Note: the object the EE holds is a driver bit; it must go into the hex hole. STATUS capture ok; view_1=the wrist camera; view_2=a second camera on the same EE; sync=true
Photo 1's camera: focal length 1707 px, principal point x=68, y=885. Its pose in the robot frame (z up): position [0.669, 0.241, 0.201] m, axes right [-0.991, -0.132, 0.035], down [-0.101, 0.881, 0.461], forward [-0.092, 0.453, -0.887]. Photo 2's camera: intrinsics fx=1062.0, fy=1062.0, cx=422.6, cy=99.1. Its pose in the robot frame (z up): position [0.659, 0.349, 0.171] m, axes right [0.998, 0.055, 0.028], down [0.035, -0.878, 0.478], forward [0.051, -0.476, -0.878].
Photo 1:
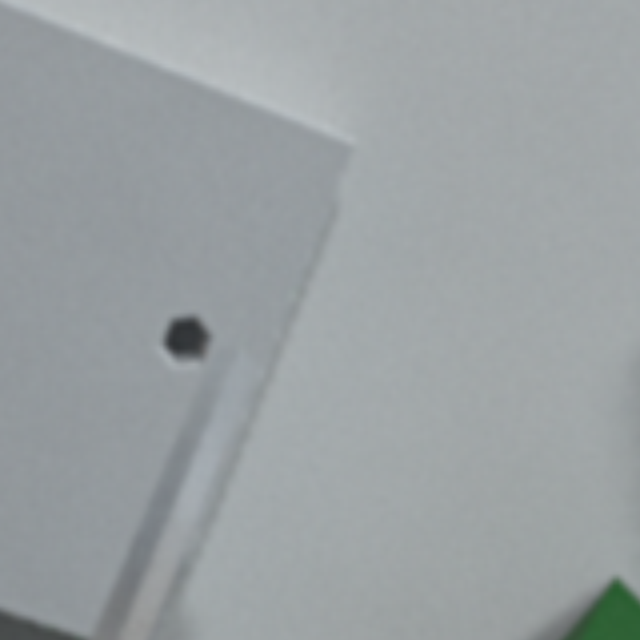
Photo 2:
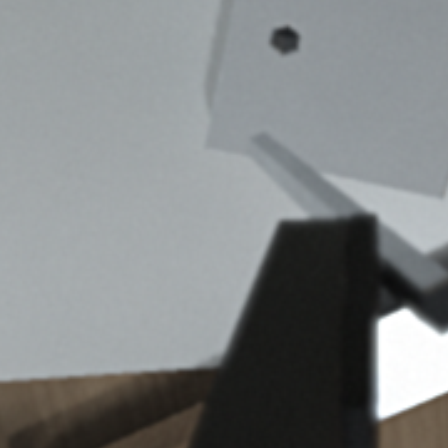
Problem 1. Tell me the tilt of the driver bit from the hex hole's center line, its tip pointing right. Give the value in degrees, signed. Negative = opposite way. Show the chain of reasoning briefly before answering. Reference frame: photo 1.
Tip at x=232, y=366
30 mm back along its center line: x=152, y=561
If it were straight, that would be at x=278, y=442
The difference has a component of 116.7 px left
At about 12.54 px/mm, that's 116.7 / 12.54 = 9.3 mm
Its tail end leans asin(9.3 / 30) = 18° that way, so its tip points right
Final answer: 18
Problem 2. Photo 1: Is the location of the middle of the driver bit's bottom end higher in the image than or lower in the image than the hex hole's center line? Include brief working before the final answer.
Tip at x=232, y=366, hex hole at x=185, y=342
Gap along the axis ≈ 29.7 mm
Pushed straight in, it lands at x=199, y=313
Its miss has a component of 28.7 px up in the image
Scale that way ≈ 9.6 px/mm
Offset = 28.7 / 9.6 = 3.0 mm
Final answer: Higher
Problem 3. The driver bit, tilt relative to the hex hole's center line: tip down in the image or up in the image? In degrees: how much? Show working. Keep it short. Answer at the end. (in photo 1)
Tip at x=232, y=366
30 mm back along its center line: x=152, y=561
If it were straight, that would be at x=278, y=442
The difference has a component of 128.9 px down in the image
At about 12.54 px/mm, that's 128.9 / 12.54 = 10.3 mm
Its tail end leans asin(10.3 / 30) = 20° that way, so its tip points up in the image
Final answer: Up, 20°
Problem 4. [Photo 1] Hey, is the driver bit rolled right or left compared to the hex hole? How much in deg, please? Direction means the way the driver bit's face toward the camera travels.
Left, 3°
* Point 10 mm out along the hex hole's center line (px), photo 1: x=194, y=359
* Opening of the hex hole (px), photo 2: x=285, y=39
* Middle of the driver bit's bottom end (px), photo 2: x=261, y=147
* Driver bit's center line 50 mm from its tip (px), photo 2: x=343, y=218
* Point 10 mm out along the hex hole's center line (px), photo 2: x=280, y=66
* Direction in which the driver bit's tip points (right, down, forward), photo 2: [-0.31, -0.10, 0.95]
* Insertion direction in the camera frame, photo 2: [-0.03, -0.48, 0.88]
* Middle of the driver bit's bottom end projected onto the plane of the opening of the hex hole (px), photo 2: x=280, y=56
